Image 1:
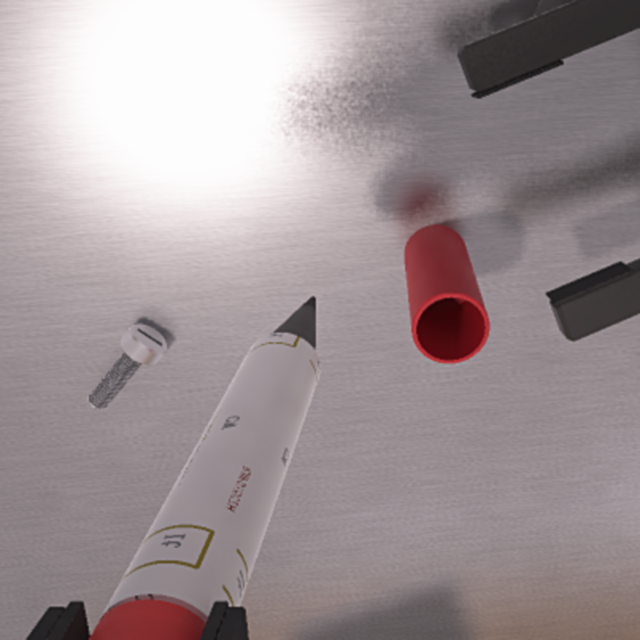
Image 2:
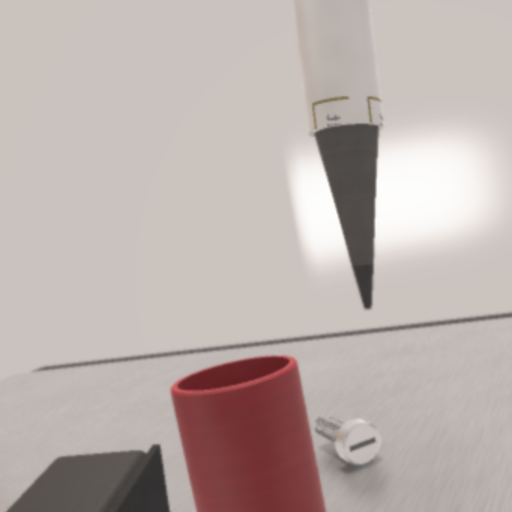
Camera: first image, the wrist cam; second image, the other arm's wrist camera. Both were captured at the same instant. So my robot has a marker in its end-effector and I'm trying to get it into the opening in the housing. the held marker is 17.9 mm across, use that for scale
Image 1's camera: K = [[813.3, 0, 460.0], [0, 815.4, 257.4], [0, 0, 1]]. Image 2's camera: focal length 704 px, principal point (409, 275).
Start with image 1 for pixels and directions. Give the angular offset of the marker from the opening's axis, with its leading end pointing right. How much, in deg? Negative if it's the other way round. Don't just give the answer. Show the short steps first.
Leading end at (313, 299)
50 mm back along its center line: (276, 381)
If it were straight, that would be at (298, 385)
The difference has a component of 22.2 px left
At about 4.38 px/mm, that's 22.2 / 4.38 = 5.1 mm
Its rear end leans asin(5.1 / 50) = 6° that way, so its leading end points right
=> +6
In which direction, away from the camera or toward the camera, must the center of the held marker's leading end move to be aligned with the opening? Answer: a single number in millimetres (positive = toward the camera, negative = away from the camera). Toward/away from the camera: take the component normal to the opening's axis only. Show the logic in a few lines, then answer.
Image 1: leading end at (313, 299), opening at (451, 329)
Image 2: leading end at (368, 309), opening at (234, 372)
Let g be the gap along the axis, d the offset away from image 1's camera, and s the offset to the right in image 1
s ≈ -40.3 mm
In image 1 it looks -16.8 mm out along the axis: 0.44 g + 0.88 d + 0.17 s = -16.8
In image 2 it looks 7.5 mm out along the axis: 0.98 g + 0.12 d - 0.17 s = 7.5
Solving: g = 2.2 mm, d = -12.4 mm
=> -12.4
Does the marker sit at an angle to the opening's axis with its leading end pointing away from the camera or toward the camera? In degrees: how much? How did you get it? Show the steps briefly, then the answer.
Leading end at (313, 299)
50 mm back along its center line: (276, 381)
If it were straight, that would be at (298, 385)
The difference has a component of 4.0 px toward the camera
At about 3.81 px/mm, that's 4.0 / 3.81 = 1.0 mm
Its rear end leans asin(1.0 / 50) = 1° that way, so its leading end points away from the camera
=> Away, 1°
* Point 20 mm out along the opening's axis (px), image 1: (457, 360)
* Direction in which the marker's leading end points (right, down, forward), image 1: [0.00, -0.33, 0.94]
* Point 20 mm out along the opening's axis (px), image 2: (213, 269)
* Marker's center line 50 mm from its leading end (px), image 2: (342, 97)
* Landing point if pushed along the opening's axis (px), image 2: (369, 317)
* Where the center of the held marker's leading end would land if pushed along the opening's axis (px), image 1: (313, 296)
